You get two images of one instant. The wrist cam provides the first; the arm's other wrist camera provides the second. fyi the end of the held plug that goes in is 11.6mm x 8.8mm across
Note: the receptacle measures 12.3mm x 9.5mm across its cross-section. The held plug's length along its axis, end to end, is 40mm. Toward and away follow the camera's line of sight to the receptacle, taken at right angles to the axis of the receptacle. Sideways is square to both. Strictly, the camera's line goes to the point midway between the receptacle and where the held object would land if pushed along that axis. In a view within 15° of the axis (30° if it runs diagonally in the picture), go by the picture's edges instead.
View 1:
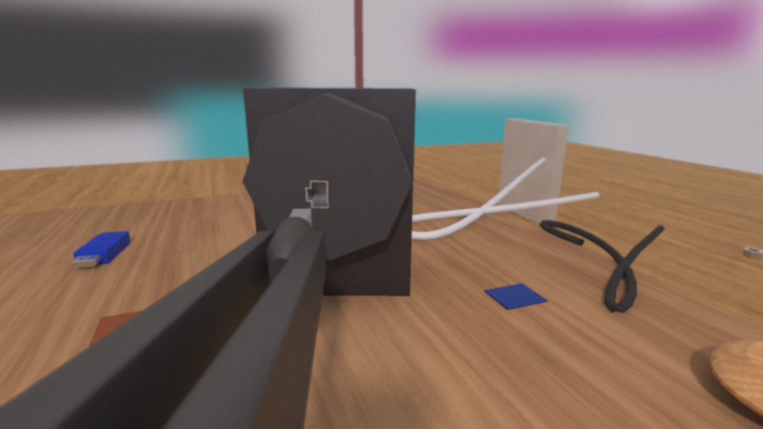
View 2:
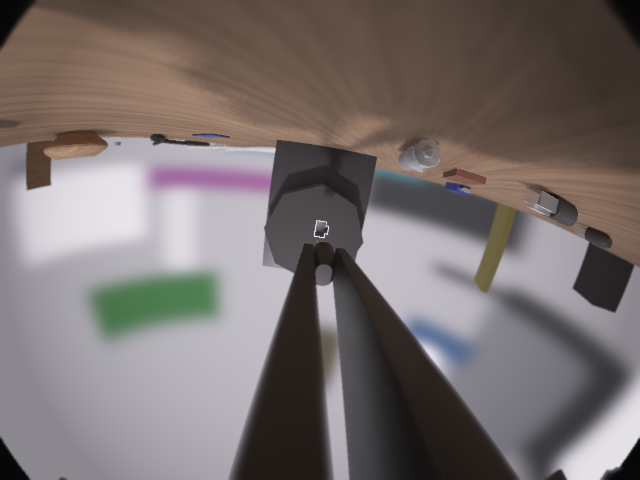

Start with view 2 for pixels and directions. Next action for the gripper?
Swing the held plug's back end 3° to the far side, pivoting on its tip. Then slide it straight in.
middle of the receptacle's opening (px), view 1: (319, 194)
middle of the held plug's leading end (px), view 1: (303, 222)
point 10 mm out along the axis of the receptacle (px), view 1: (316, 200)
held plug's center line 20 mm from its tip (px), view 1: (294, 244)
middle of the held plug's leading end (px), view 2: (321, 248)
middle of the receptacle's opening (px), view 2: (320, 229)
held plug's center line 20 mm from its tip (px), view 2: (322, 259)
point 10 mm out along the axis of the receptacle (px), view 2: (320, 232)
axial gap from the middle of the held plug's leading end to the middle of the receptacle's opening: 42.7 mm
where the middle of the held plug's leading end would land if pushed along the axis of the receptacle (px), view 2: (320, 229)
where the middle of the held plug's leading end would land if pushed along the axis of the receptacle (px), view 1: (319, 194)

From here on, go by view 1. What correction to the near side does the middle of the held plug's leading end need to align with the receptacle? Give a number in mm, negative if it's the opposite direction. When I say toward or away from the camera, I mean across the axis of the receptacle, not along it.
-0.3
